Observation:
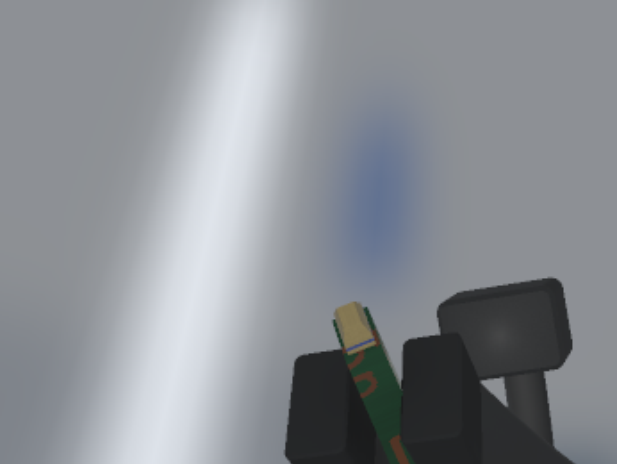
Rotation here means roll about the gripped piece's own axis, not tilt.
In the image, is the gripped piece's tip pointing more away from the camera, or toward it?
toward
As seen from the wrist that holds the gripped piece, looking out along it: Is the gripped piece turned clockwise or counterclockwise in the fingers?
clockwise
